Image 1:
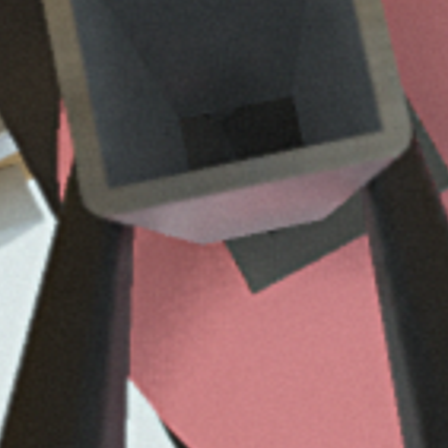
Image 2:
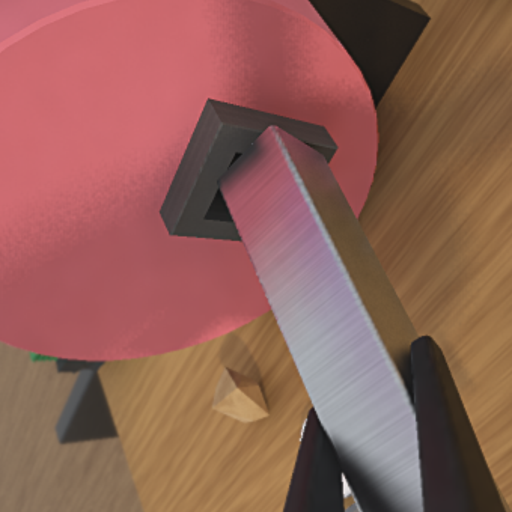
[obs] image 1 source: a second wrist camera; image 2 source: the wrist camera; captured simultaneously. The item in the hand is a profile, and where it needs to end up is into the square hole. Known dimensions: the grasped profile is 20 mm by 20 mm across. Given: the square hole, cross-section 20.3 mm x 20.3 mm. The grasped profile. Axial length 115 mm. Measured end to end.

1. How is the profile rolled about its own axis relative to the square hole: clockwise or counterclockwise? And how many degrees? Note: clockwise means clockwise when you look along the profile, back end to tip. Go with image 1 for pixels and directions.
clockwise, 17 degrees
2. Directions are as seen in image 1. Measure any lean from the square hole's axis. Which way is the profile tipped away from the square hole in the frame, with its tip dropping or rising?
dropping
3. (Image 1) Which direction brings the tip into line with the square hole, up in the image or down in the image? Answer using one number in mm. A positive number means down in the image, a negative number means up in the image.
-3.6
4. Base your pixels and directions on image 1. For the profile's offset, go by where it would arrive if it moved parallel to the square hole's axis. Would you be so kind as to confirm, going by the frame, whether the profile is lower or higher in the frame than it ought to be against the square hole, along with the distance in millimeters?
Lower, 3.6 mm
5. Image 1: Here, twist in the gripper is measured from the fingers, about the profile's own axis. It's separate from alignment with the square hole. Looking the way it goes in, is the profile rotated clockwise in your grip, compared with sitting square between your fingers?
No
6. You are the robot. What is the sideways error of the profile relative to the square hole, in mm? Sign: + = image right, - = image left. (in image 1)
-7.1 mm
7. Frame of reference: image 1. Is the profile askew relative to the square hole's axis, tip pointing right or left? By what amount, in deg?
left, 4 degrees
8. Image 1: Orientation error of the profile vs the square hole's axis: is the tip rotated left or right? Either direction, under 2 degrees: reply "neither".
left
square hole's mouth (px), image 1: [298, 139]
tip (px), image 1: [248, 163]
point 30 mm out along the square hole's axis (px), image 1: [284, 125]
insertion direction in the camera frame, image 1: [0.13, 0.10, 0.99]
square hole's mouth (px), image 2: [255, 192]
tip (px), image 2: [271, 169]
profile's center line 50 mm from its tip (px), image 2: [354, 340]
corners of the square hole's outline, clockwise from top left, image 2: [235, 152], [306, 165], [271, 226], [203, 219]
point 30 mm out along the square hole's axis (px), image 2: [304, 281]
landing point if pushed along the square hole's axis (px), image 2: [269, 166]
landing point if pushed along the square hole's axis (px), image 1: [248, 164]
